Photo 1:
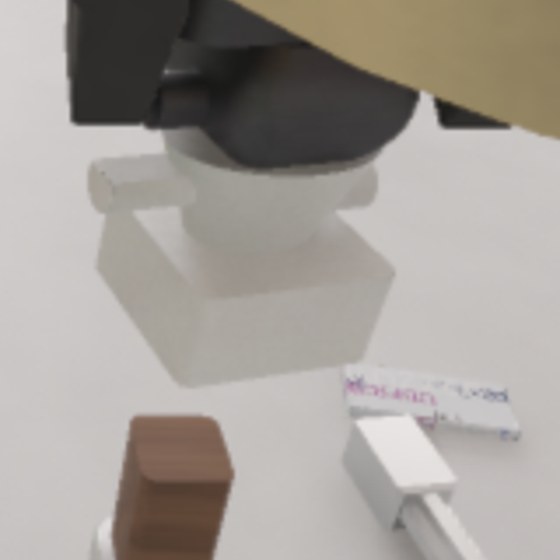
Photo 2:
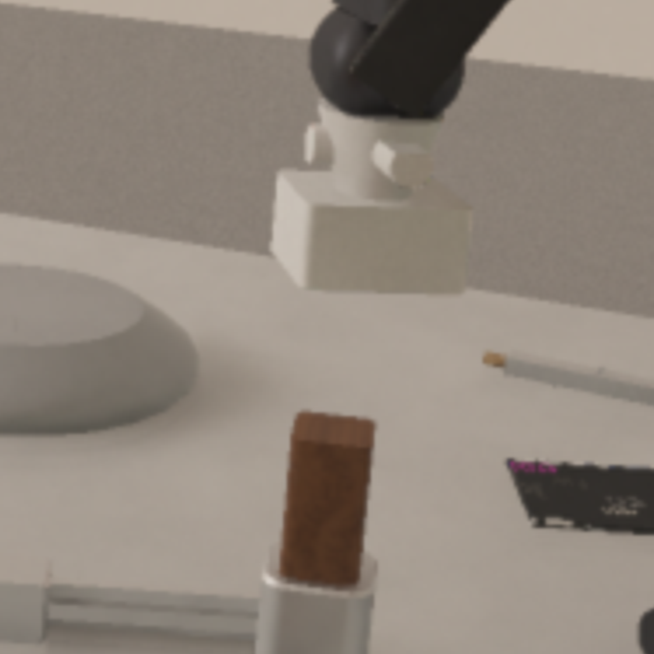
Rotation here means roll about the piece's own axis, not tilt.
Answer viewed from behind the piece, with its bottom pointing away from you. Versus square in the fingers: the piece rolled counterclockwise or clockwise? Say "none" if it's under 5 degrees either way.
counterclockwise
